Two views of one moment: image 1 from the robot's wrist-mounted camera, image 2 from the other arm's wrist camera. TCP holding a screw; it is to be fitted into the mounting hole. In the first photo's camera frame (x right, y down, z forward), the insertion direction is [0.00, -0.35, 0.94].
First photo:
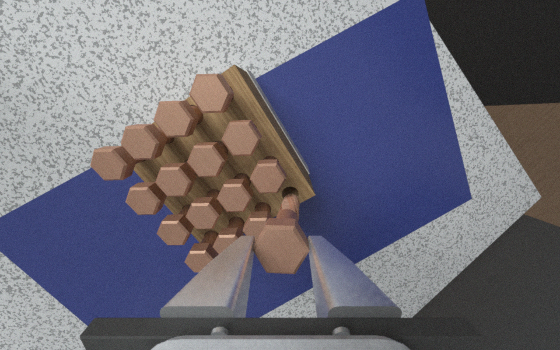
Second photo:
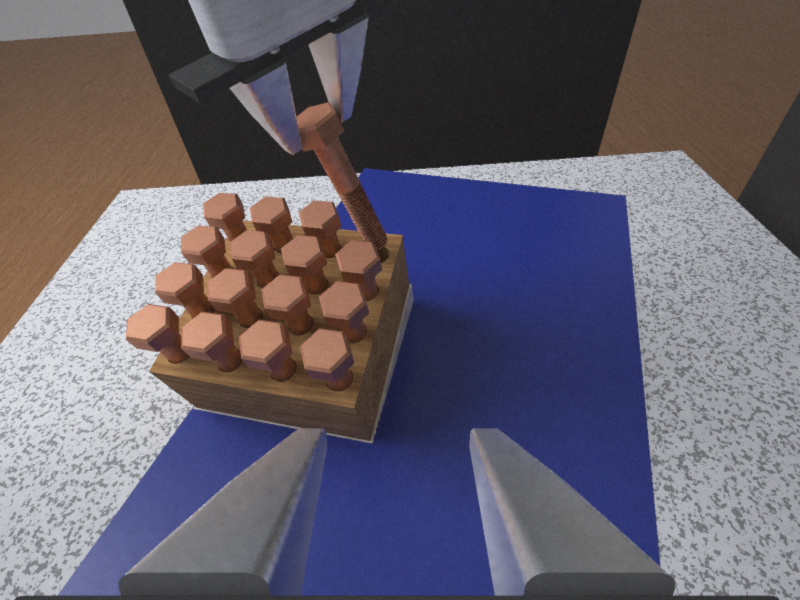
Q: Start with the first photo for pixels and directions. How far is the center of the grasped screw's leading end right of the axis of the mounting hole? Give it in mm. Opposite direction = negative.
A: 0.5
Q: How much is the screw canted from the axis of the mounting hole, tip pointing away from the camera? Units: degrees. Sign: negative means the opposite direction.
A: 14
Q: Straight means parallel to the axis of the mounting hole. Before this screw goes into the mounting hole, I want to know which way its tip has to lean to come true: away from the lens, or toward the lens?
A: Toward the lens
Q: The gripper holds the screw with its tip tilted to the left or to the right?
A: The tip is tilted to the right.
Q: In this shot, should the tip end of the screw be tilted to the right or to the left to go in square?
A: It should be tilted to the left.
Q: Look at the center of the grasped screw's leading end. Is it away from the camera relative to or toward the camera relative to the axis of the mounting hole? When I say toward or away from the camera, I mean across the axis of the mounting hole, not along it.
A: Away
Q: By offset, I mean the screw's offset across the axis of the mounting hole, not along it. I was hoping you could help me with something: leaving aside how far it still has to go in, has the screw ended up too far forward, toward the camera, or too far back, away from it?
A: back
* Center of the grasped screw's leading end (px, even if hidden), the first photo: (291, 201)
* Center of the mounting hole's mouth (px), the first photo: (290, 194)
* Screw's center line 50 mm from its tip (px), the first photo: (287, 219)
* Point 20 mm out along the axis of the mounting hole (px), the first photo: (291, 204)
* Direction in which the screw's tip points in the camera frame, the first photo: [0.10, -0.12, 0.99]
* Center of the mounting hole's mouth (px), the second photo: (378, 254)
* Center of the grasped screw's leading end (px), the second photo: (377, 243)
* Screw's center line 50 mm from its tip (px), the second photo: (347, 185)
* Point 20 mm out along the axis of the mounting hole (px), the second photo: (374, 235)
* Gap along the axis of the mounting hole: 12.8 mm
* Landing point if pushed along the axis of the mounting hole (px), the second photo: (380, 255)
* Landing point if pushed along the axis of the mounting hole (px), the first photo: (290, 195)
